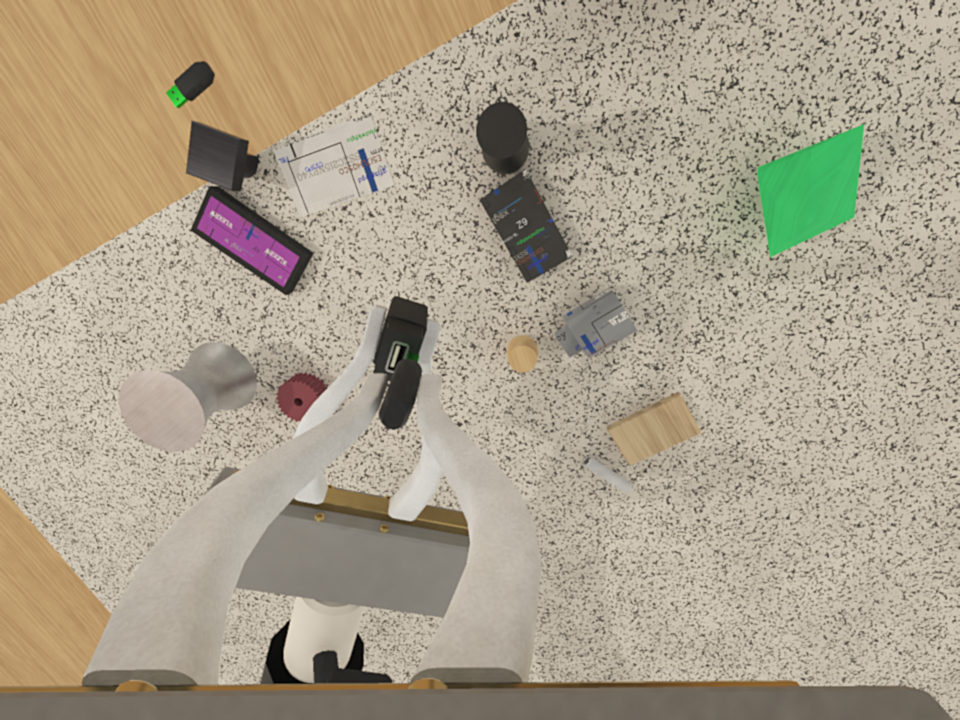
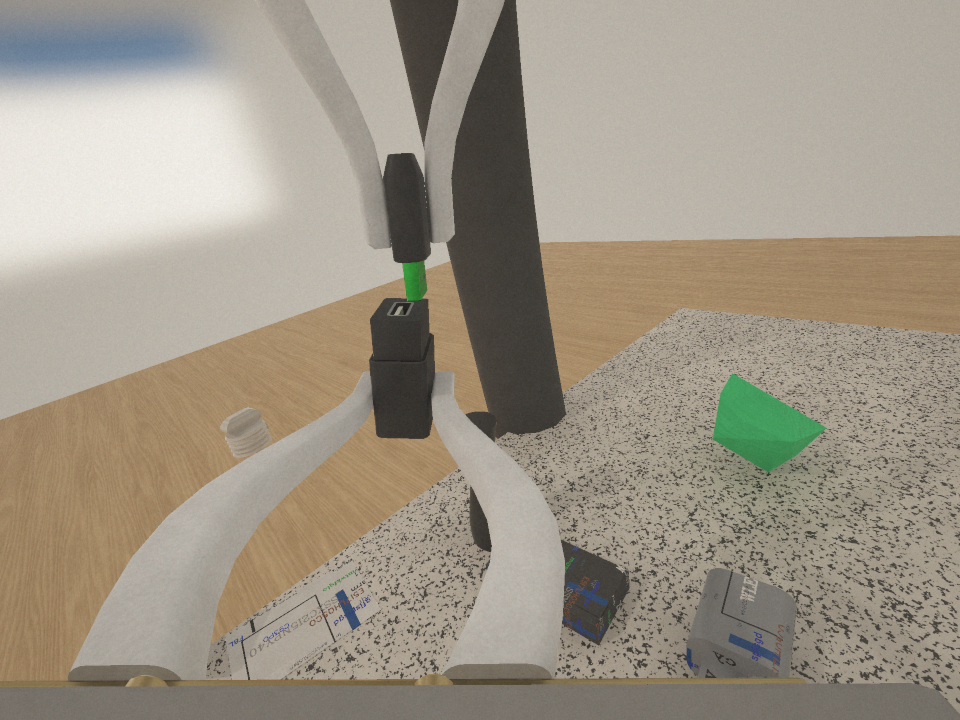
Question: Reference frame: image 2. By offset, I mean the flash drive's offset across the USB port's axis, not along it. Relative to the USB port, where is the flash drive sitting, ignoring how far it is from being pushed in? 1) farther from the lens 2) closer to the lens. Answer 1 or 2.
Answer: 2
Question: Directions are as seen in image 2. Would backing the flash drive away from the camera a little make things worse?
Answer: No
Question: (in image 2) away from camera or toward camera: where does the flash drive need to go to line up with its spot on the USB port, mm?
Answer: away from camera, 1 mm
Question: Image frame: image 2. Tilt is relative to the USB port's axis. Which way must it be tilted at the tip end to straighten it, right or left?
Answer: left
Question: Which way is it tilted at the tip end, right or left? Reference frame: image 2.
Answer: right
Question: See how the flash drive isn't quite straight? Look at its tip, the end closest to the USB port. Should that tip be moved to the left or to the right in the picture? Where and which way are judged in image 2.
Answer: Left
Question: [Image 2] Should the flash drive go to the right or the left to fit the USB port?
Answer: It should go to the left.
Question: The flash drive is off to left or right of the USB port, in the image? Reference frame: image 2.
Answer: Right
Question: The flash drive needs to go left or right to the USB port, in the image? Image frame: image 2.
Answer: Left
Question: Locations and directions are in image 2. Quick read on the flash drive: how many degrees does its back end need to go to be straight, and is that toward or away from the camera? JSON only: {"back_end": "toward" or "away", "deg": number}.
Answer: {"back_end": "toward", "deg": 2.1}
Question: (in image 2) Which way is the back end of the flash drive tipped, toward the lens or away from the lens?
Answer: Away from the lens
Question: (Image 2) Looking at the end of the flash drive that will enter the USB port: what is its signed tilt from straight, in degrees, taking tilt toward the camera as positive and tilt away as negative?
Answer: 2.1°
